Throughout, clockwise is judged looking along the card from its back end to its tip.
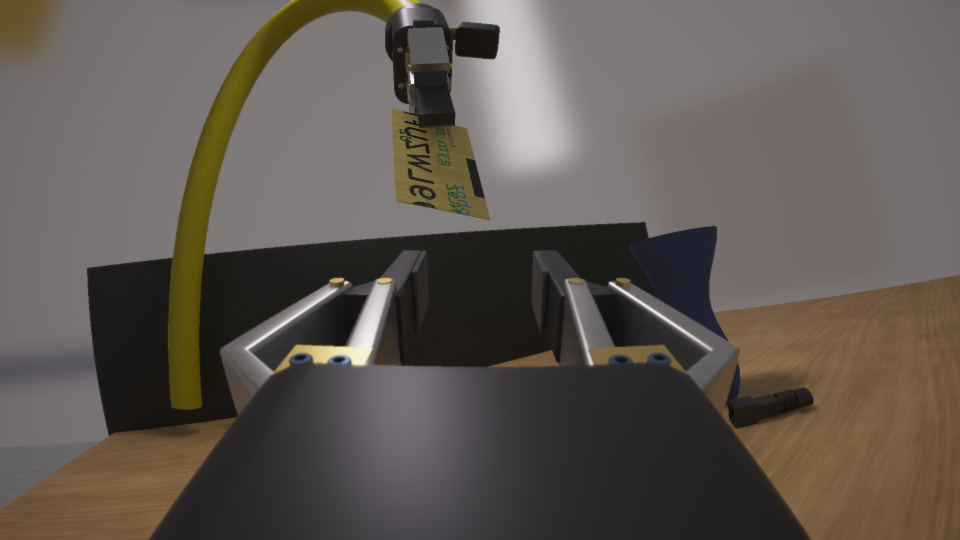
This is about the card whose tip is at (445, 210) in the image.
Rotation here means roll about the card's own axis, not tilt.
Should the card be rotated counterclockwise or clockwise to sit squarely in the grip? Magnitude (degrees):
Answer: Clockwise, 22°
